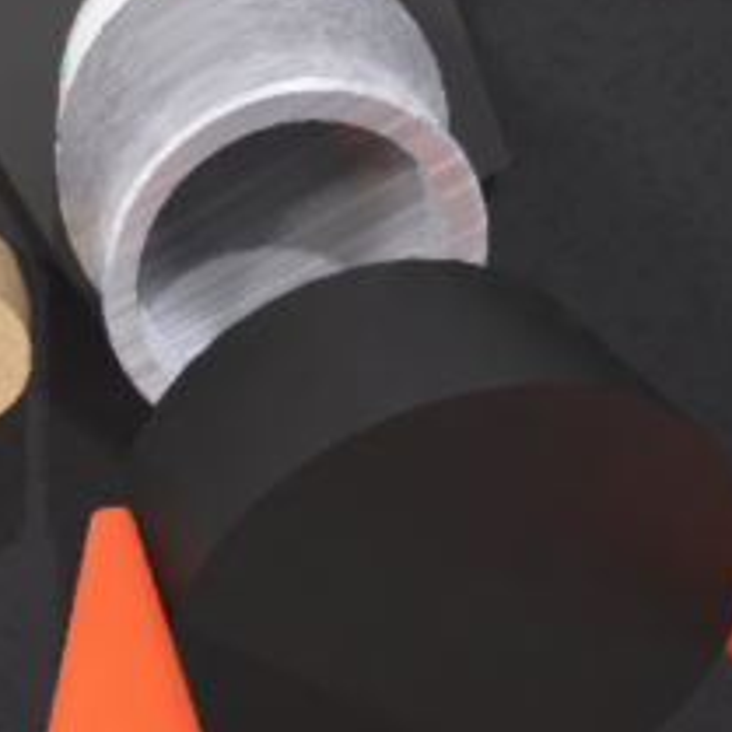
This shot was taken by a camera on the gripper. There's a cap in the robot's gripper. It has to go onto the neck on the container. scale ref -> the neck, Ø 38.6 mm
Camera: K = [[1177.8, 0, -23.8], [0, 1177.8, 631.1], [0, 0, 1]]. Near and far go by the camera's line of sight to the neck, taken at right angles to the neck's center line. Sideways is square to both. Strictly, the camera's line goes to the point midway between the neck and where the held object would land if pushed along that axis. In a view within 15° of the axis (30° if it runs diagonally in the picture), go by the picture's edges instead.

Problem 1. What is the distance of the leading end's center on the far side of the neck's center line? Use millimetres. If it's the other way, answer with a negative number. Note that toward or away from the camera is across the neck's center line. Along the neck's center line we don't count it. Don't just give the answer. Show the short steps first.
Leading end at x=359, y=496, neck at x=291, y=282
Gap along the axis ≈ 28.6 mm
Pushed straight on, it lands at x=308, y=357
Its miss has a component of 76.0 px farther from the camera
Scale that way ≈ 8.76 px/mm
Offset = 76.0 / 8.76 = 8.7 mm
So: +8.7
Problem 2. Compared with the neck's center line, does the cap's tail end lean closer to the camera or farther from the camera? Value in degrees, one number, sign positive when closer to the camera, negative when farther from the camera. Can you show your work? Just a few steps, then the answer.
Leading end at x=359, y=496
20 mm back along its center line: x=446, y=640
If it were straight, that would be at x=410, y=636
The difference has a component of 17.2 px farther from the camera
At about 10.35 px/mm, that's 17.2 / 10.35 = 1.7 mm
Its tail end leans asin(1.7 / 20) = 5° that way, so its leading end points closer to the camera
So: -5
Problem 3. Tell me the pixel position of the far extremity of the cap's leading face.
x=417, y=658
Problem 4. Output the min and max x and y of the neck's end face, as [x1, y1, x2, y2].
[110, 90, 480, 442]
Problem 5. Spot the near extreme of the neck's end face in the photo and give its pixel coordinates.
x=227, y=111
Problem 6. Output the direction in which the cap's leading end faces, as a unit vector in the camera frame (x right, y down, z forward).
[-0.07, -0.62, 0.78]
